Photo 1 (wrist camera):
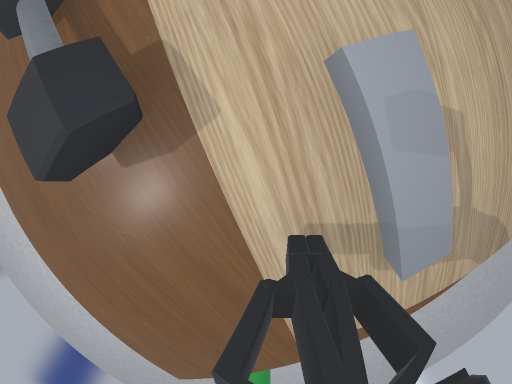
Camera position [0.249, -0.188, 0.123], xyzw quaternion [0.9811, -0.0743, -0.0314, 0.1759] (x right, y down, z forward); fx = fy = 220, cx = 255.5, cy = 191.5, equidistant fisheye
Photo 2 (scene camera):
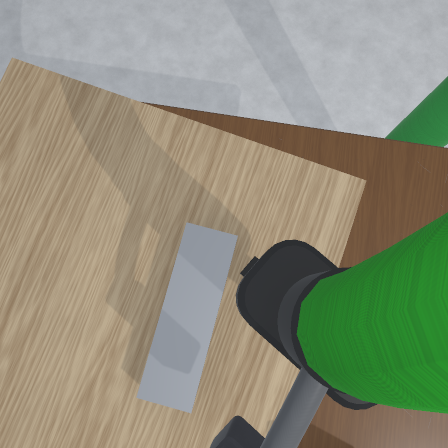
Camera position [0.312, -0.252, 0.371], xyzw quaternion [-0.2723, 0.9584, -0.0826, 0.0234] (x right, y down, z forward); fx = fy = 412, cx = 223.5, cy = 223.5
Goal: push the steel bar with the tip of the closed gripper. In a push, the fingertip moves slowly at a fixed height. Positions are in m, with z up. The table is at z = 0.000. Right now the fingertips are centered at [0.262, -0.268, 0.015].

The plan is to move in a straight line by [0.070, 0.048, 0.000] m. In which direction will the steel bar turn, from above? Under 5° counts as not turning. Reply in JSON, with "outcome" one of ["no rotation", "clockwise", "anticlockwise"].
{"outcome": "no rotation"}

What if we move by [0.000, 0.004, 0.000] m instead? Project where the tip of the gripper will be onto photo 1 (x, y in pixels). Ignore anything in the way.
[303, 243]

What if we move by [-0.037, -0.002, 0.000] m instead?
[243, 258]

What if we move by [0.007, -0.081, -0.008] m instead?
[312, 316]
